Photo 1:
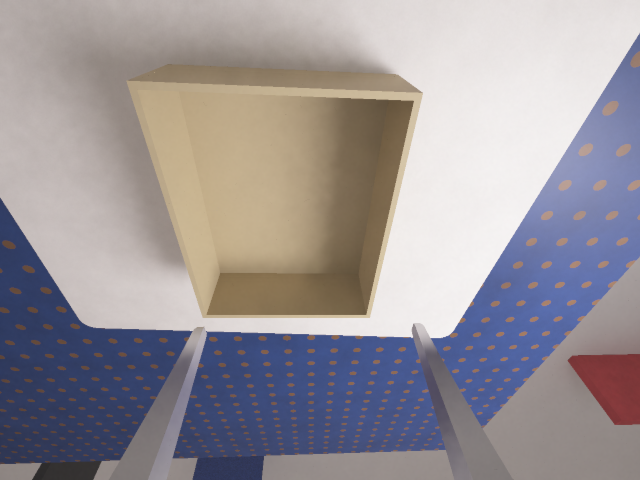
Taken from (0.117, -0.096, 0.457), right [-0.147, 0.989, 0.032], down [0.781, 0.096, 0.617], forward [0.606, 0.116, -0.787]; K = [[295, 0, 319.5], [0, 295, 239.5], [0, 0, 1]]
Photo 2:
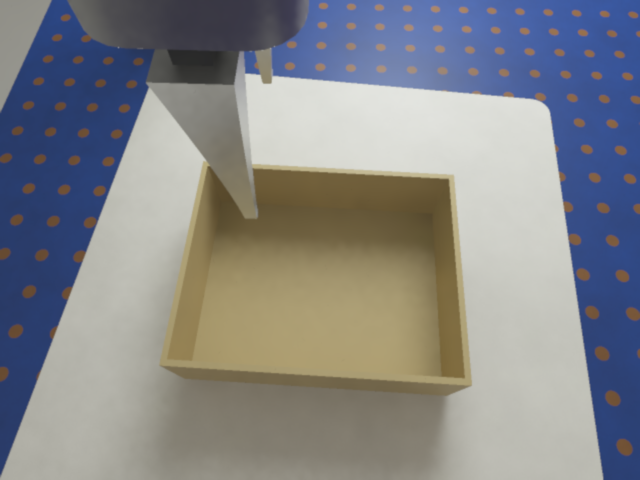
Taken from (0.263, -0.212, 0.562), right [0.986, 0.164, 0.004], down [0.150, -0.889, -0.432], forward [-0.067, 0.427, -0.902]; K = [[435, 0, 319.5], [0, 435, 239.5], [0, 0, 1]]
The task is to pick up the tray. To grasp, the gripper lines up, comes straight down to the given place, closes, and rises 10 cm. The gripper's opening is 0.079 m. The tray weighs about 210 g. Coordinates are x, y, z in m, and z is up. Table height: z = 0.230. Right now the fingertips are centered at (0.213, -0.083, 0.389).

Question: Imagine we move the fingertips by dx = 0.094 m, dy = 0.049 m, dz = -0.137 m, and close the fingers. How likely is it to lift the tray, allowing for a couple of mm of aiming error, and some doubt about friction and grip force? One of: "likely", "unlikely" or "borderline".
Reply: likely
